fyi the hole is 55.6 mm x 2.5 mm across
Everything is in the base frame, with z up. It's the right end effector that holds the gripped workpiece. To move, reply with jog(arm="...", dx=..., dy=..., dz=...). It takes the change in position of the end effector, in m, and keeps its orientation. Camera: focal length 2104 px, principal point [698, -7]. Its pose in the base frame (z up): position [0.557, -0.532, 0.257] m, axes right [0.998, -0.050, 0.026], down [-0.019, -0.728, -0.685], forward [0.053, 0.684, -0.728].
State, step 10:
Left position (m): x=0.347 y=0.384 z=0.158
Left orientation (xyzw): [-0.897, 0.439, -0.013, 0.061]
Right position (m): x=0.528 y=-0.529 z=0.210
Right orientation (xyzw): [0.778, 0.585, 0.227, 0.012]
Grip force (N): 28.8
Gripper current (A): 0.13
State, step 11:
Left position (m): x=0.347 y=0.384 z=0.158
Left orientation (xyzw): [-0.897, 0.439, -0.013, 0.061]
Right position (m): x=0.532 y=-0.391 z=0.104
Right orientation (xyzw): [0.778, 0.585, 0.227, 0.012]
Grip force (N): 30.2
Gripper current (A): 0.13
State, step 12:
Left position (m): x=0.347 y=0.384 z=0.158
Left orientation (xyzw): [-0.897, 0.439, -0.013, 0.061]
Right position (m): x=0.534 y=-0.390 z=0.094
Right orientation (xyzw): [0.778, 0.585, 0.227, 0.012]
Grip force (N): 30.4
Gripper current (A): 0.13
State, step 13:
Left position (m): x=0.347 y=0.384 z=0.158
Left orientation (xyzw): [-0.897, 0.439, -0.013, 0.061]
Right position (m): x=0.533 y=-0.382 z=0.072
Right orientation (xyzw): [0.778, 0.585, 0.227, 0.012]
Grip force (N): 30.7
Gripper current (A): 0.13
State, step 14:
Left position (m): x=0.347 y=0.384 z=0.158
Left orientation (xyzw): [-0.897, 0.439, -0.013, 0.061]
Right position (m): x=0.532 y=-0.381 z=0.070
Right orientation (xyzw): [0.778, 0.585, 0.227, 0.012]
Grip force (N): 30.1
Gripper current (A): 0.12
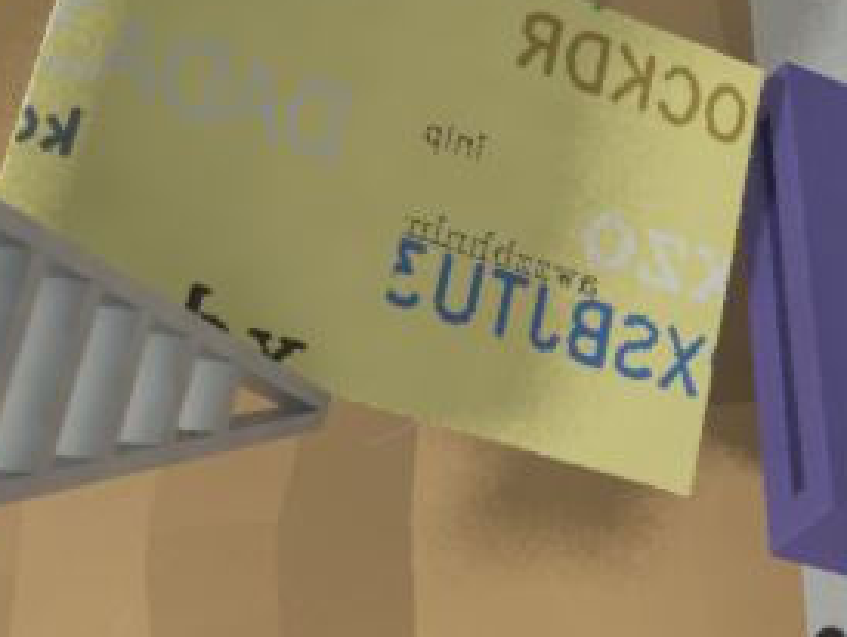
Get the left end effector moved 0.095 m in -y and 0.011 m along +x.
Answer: jog(arm="left", dx=0.011, dy=-0.095, dz=0.000)
